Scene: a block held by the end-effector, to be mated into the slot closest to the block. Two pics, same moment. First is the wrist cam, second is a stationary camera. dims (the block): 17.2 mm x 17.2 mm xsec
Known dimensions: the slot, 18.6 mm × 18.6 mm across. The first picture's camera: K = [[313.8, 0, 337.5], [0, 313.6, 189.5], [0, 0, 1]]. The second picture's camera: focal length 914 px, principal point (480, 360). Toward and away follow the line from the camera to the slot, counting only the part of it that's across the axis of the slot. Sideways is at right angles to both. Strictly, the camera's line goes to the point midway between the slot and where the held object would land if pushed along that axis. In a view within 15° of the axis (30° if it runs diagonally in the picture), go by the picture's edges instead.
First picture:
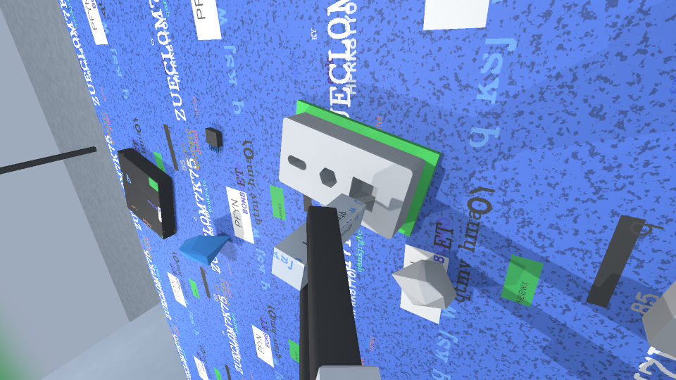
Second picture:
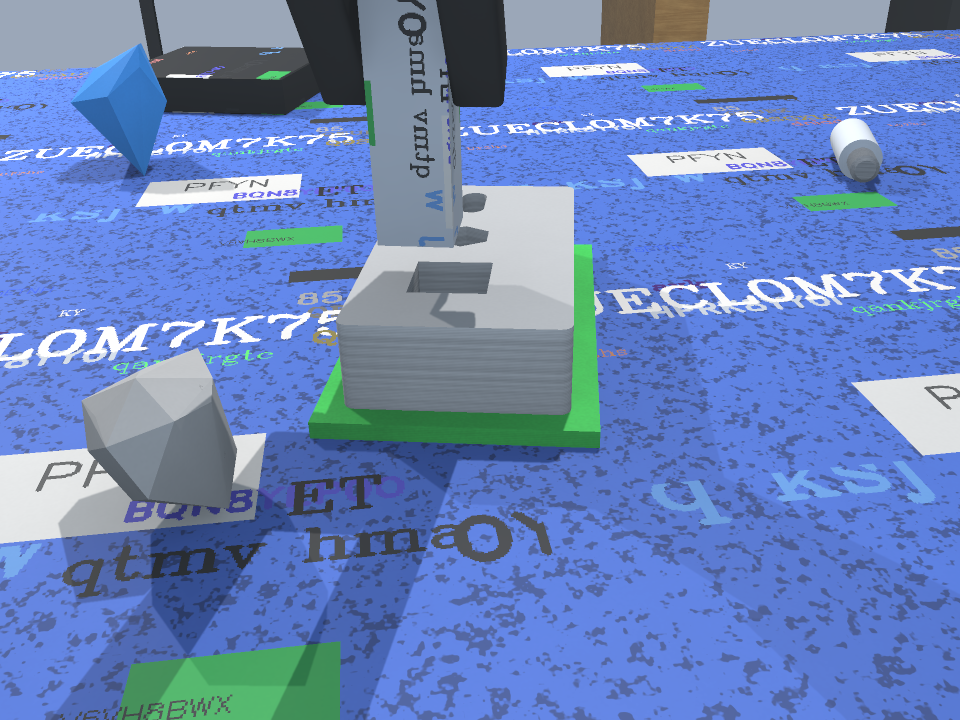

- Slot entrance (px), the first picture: (362, 194)
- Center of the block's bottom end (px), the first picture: (351, 210)
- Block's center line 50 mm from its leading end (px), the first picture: (304, 253)
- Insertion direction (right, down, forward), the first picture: [0.55, -0.36, 0.75]
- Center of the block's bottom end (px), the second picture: (421, 230)
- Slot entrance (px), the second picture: (451, 277)
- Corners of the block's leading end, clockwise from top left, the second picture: (392, 215), (463, 217), (453, 247), (377, 245)
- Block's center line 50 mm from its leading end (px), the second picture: (409, 4)
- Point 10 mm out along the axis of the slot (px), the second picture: (449, 237)
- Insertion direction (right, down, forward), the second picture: [0.02, 0.88, 0.48]
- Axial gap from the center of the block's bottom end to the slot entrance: 0.0115 m
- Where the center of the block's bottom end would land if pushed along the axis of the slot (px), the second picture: (424, 276)
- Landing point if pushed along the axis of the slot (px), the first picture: (360, 202)

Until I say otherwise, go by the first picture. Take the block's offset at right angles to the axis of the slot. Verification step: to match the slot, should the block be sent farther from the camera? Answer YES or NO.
NO

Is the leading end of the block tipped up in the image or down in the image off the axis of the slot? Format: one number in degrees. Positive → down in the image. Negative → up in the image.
-3

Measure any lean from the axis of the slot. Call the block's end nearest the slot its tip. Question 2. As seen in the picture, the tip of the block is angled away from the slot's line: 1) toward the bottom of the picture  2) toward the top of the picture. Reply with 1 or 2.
2

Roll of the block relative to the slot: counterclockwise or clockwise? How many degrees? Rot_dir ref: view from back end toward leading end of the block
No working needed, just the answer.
Clockwise, 1°

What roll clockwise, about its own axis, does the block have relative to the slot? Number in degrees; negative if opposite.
+1

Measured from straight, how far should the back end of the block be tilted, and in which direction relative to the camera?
2°, away from the camera

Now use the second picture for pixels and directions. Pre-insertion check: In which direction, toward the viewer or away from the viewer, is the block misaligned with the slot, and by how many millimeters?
Away from the viewer, 0.9 mm
